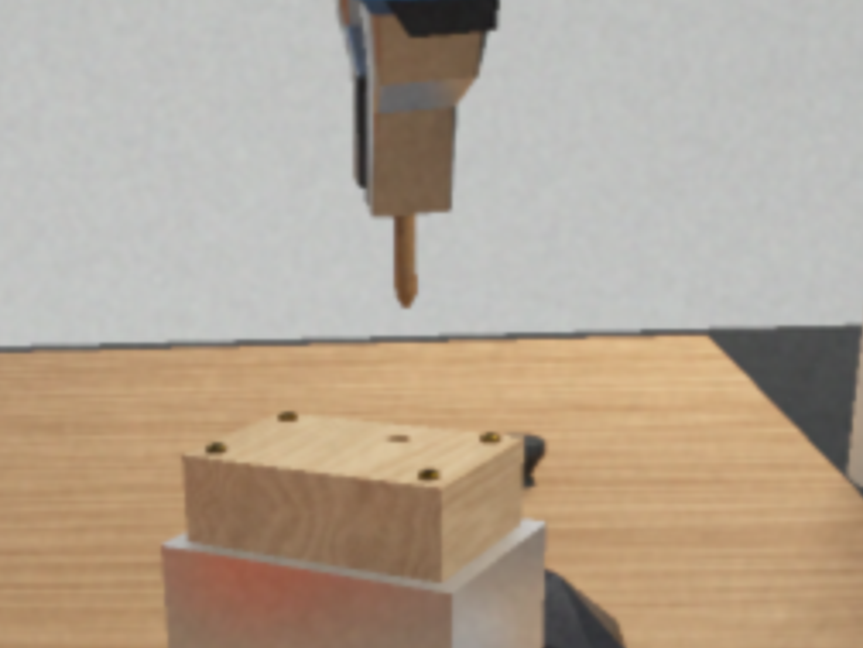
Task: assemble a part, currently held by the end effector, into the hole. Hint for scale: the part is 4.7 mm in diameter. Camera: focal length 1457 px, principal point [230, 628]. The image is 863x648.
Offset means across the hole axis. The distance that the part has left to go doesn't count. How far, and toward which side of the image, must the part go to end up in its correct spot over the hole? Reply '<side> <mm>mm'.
left 2mm

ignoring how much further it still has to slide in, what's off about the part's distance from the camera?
it's too close

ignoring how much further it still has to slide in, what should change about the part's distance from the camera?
make it farther

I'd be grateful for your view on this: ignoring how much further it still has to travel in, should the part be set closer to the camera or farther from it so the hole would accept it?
farther
